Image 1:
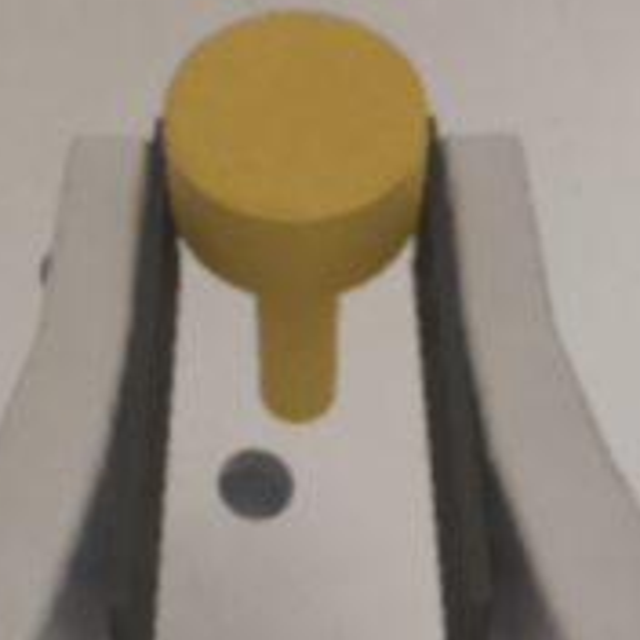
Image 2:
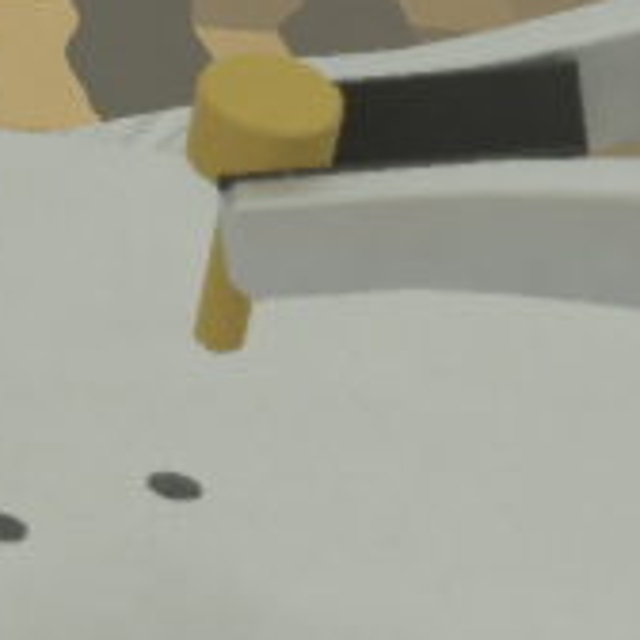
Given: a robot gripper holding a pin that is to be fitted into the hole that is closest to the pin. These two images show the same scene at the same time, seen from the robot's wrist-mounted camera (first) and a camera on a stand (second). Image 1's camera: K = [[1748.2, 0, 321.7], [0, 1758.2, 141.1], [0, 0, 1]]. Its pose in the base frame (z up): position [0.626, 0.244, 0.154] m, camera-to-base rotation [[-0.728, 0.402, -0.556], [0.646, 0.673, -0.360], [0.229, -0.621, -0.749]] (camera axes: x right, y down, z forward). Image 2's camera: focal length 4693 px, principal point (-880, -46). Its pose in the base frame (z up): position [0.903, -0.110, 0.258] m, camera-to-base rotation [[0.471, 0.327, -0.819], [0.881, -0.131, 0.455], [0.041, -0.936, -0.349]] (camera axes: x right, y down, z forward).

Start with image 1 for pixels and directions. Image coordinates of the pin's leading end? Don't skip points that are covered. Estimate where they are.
(297, 394)
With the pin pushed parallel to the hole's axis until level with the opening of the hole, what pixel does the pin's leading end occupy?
(263, 501)
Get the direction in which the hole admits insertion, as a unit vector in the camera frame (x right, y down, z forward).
[-0.16, 0.58, 0.80]
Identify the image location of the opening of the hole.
(255, 484)
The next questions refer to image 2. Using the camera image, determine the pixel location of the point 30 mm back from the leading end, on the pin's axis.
(266, 110)
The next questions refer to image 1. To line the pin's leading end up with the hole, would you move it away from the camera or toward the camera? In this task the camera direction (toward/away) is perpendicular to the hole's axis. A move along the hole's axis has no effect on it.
away
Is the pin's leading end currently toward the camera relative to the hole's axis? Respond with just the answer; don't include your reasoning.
yes
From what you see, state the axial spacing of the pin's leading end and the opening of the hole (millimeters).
17.6 mm
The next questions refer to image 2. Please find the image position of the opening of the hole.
(174, 486)
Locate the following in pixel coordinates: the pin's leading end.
(217, 342)
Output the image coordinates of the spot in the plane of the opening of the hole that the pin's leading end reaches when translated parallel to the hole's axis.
(187, 485)
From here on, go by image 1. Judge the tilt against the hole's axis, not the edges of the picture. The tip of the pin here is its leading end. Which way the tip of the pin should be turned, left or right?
It should be turned to the left.
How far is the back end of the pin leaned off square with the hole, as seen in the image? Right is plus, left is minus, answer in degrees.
-9°
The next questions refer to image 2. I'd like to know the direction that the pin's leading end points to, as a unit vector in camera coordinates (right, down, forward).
[-0.04, 0.83, 0.55]
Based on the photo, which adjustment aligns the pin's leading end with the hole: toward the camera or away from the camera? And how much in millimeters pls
toward, 0.7 mm
